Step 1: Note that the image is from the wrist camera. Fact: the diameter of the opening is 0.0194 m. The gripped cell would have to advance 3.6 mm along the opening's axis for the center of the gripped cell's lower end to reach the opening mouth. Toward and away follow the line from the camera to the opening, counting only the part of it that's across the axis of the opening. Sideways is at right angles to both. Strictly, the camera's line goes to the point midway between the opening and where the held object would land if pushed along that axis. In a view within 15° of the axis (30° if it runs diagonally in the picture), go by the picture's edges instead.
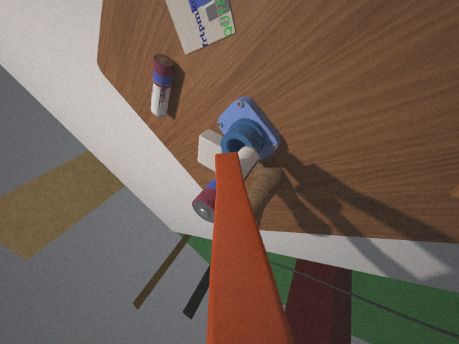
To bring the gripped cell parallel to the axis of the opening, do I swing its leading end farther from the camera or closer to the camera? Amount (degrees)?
4° closer
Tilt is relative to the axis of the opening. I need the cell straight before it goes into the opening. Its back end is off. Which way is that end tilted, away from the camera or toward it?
Toward the camera.
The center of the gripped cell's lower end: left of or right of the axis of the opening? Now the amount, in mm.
11.9 mm right
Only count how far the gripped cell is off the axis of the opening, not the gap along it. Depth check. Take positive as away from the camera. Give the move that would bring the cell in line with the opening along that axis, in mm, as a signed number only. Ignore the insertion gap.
+7.3
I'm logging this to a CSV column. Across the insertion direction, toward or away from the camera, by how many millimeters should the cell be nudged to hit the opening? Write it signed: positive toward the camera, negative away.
-7.3
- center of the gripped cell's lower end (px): (249, 155)
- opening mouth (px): (236, 149)
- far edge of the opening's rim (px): (232, 155)
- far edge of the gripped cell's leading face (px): (244, 161)
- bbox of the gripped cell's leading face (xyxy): [239, 145, 259, 164]
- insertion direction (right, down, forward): [0.48, -0.62, 0.62]
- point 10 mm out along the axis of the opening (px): (231, 155)
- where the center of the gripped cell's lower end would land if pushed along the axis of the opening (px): (251, 153)
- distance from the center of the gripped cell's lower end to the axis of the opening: 13.9 mm
